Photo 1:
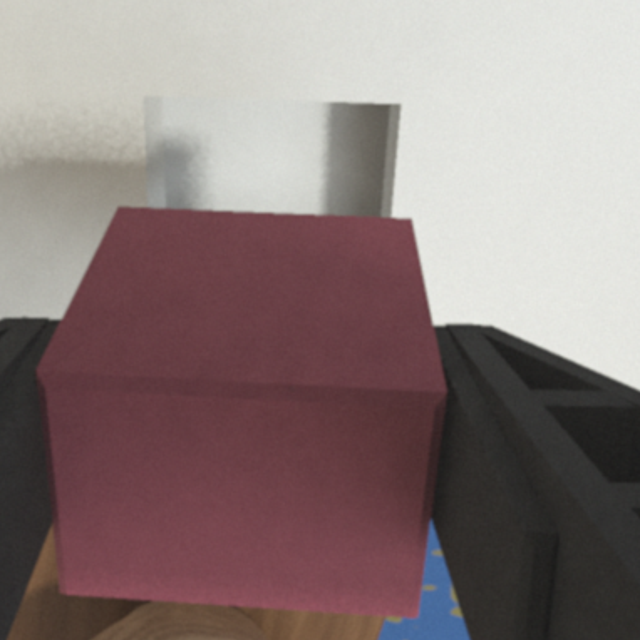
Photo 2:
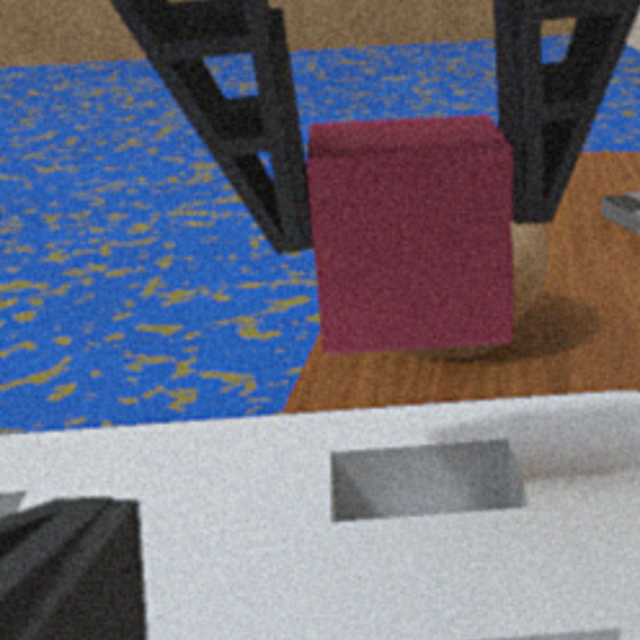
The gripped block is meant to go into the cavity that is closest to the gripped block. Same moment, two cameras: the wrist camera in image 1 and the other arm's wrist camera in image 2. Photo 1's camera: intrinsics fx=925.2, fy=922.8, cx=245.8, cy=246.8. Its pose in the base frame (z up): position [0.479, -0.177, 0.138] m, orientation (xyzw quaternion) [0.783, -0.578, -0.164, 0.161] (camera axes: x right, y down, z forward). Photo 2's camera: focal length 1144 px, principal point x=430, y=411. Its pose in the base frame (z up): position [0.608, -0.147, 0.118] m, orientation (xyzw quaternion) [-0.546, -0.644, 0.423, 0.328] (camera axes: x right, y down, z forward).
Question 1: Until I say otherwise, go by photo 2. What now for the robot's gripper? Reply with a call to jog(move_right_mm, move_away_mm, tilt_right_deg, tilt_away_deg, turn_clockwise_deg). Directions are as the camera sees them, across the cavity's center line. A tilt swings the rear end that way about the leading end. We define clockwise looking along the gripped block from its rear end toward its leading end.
jog(0.8, -1.1, 0, 0, 0)
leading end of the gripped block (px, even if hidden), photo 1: x=262, y=303
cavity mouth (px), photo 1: x=269, y=192
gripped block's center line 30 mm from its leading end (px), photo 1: x=239, y=481
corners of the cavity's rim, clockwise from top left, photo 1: x=143, y=95, x=401, y=104, x=385, y=281, x=150, y=271
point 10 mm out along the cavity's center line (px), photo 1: x=265, y=221
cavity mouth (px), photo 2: x=425, y=478
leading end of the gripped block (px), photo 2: x=413, y=325
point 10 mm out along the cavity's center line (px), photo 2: x=422, y=429
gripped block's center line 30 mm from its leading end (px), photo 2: x=405, y=152
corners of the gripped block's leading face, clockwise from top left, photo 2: x=327, y=309, x=489, y=299, x=506, y=343, x=328, y=354
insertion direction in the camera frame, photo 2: [0.04, 0.90, 0.43]
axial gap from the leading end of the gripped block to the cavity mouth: 30 mm
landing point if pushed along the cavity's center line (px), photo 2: x=420, y=475
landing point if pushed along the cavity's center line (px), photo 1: x=273, y=200
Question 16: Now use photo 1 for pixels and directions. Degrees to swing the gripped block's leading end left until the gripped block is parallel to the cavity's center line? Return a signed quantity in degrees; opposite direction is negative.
0
